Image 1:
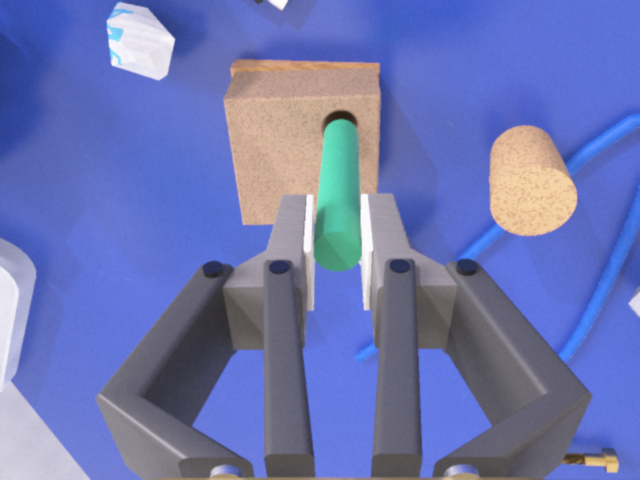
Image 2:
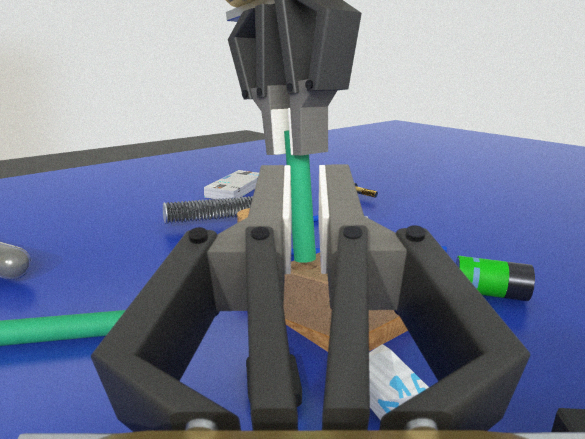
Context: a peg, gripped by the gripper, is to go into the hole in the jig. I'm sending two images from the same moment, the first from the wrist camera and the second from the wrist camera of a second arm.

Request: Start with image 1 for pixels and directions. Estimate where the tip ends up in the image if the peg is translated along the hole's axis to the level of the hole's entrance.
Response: (340, 131)
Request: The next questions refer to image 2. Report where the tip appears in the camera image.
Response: (305, 258)
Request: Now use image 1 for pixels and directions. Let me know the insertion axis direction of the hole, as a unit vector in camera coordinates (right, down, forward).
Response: [0.01, -0.61, 0.79]
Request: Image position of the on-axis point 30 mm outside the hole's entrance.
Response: (342, 164)
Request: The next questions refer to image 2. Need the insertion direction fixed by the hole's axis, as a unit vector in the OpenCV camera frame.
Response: [0.07, 0.98, 0.20]
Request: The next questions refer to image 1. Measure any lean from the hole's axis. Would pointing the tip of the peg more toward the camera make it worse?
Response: No
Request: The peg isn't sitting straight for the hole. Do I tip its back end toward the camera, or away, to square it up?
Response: Away
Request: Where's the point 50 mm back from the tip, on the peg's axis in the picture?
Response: (339, 199)
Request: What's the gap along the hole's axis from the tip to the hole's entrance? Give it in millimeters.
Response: 4 mm
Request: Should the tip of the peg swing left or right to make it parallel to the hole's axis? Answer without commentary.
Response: Left
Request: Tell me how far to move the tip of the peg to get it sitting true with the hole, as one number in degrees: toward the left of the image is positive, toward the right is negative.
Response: 2°
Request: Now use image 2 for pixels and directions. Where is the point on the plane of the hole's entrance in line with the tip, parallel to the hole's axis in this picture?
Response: (305, 265)
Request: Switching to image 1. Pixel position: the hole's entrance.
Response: (340, 128)
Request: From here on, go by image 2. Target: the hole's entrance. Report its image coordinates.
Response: (304, 266)
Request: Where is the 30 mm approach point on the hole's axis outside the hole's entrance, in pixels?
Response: (300, 218)
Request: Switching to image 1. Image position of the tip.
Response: (341, 136)
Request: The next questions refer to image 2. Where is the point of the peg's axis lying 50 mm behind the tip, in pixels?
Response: (299, 178)
